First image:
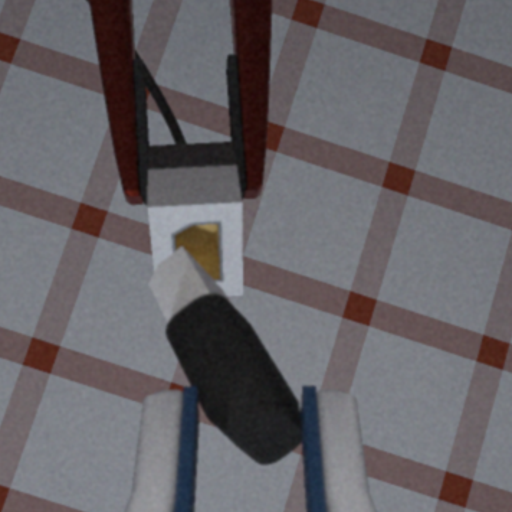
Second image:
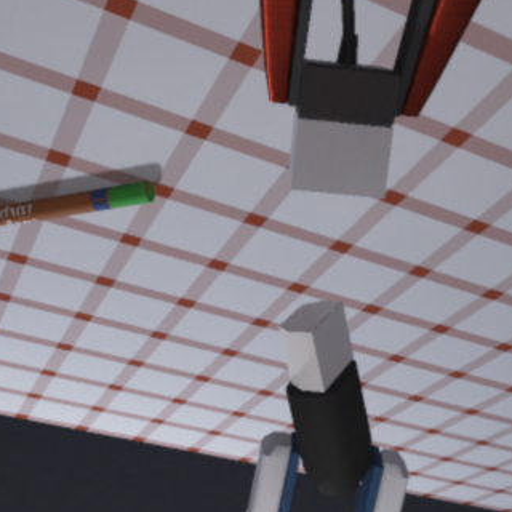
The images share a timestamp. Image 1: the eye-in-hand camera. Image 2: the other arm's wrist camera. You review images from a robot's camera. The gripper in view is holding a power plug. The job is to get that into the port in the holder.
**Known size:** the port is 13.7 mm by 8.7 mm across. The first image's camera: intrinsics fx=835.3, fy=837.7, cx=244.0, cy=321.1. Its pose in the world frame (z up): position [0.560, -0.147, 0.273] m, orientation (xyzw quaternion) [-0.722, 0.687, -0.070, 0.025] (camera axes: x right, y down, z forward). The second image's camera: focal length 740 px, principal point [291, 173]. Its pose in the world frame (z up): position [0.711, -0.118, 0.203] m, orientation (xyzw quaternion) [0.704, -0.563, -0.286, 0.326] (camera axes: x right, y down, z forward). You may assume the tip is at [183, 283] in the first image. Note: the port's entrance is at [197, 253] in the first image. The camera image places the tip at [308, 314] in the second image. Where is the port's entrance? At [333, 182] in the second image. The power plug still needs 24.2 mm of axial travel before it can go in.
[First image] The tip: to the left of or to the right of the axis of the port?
Left

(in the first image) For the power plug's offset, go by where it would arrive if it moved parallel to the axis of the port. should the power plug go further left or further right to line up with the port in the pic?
further right

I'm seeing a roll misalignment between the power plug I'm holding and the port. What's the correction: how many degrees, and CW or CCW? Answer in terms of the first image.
31° CW

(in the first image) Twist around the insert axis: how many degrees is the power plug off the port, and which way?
31°, counterclockwise

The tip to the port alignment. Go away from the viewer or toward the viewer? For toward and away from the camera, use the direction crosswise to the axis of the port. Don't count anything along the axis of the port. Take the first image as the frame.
Away

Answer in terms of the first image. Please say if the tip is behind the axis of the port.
No

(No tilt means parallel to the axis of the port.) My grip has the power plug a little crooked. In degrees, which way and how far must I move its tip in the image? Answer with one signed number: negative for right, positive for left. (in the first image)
-18°

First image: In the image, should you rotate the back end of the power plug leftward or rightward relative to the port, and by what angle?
Leftward, 18°

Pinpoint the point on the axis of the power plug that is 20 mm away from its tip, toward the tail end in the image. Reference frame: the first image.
[227, 361]

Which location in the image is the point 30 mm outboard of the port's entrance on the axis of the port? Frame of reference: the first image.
[205, 358]

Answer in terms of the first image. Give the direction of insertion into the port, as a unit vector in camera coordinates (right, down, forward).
[-0.09, -0.66, 0.75]

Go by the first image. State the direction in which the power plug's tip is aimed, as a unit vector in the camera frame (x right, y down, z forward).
[-0.38, -0.62, 0.68]

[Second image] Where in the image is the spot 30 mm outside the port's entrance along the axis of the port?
[317, 320]

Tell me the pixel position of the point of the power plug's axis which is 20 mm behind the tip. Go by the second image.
[328, 407]

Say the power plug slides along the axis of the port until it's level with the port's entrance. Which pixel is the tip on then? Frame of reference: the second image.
[322, 193]

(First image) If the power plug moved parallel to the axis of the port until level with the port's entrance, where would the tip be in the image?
[179, 202]
